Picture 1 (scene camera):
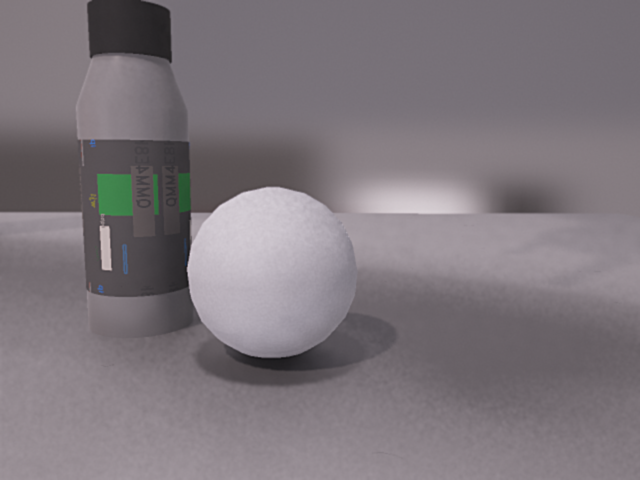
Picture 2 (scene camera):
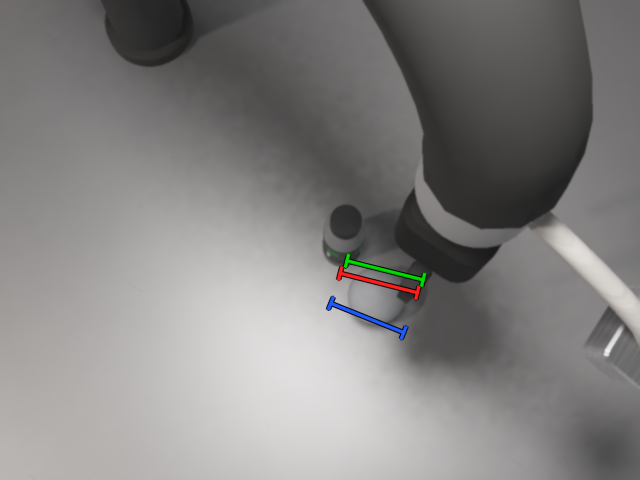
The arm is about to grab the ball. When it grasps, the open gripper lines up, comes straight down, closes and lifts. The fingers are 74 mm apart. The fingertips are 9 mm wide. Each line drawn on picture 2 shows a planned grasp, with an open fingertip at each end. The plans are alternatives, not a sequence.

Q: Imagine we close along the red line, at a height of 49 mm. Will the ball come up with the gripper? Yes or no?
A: No

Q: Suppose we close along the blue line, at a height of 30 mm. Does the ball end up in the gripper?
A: No.
